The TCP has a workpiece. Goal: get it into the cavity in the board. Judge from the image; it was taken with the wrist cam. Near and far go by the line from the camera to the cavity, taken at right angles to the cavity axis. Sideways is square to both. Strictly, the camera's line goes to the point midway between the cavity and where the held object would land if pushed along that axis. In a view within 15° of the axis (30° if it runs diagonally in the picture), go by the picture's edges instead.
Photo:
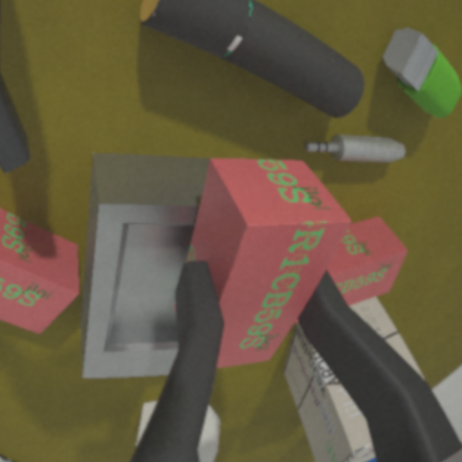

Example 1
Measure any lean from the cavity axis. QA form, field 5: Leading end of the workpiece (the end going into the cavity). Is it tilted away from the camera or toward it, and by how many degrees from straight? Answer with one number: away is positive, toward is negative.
-2.1°
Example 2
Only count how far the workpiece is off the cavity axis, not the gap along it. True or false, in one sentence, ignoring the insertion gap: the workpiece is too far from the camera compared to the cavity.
False, it is not too far from the camera.
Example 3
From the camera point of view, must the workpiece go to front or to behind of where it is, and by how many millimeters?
To behind, 14 mm
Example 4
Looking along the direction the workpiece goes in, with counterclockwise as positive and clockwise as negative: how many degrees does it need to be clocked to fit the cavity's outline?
-2.8°
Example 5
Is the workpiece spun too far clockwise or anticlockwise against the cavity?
anticlockwise
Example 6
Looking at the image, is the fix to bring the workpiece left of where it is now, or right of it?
The fix is to bring it left.
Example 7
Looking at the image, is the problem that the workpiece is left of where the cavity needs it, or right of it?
It's right of it.
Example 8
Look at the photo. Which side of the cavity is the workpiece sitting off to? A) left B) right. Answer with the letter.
B
